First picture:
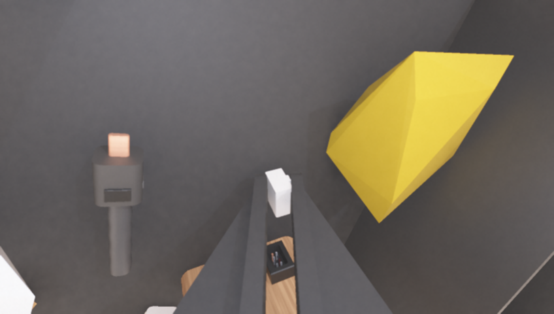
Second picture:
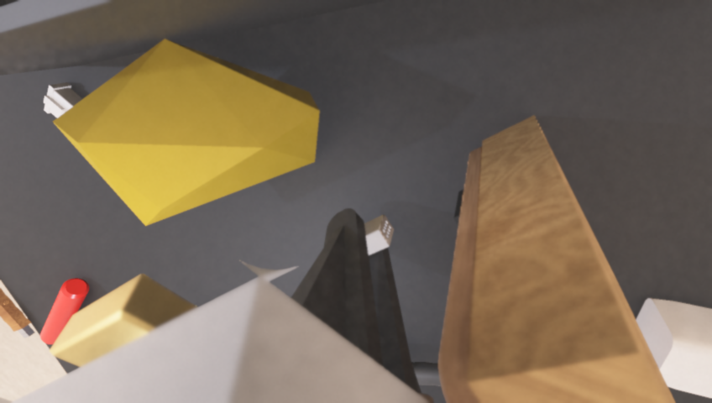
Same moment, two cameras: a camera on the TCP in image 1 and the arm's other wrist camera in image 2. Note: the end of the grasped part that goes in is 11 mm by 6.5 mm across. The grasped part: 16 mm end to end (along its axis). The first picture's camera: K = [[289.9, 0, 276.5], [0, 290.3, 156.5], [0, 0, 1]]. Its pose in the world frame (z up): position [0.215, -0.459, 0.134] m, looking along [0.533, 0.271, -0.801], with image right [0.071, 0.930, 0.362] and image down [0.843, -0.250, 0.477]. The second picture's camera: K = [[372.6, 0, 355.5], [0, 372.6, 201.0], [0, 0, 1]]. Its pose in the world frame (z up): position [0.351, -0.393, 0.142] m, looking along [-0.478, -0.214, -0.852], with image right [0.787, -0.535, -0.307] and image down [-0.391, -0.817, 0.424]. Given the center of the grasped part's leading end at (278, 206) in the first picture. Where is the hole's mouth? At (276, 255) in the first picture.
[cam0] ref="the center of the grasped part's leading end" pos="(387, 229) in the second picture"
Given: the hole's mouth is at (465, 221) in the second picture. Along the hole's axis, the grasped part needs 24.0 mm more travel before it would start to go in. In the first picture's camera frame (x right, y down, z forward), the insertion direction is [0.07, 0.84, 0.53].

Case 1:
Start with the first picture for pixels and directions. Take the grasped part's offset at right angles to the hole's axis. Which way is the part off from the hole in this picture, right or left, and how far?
Right, 3.3 mm

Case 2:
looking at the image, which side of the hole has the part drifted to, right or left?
right

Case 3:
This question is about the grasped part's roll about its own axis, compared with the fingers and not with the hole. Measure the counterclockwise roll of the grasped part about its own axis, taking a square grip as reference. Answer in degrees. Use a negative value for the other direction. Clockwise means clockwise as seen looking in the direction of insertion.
20

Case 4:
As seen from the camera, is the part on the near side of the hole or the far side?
far

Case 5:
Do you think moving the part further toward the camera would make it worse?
No

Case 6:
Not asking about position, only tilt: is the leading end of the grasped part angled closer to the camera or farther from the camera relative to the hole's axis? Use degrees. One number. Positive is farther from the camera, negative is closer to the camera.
6

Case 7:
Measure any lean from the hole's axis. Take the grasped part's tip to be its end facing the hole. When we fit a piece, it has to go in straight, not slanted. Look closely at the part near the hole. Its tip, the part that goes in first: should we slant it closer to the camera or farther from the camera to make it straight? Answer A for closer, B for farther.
A

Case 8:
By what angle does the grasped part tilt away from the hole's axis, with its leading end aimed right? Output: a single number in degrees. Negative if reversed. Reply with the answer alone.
-3
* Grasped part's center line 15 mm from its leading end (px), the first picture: (278, 181)
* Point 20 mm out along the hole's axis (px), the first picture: (273, 224)
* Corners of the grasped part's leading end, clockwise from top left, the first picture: (267, 199), (281, 196), (290, 213), (276, 218)
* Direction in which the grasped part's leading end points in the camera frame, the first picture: [0.01, 0.79, 0.62]
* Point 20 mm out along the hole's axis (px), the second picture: (403, 246)
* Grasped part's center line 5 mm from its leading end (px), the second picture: (373, 235)
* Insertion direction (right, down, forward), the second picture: [0.79, -0.39, -0.48]
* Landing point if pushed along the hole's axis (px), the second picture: (458, 198)
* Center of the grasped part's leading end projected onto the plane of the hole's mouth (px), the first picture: (282, 244)
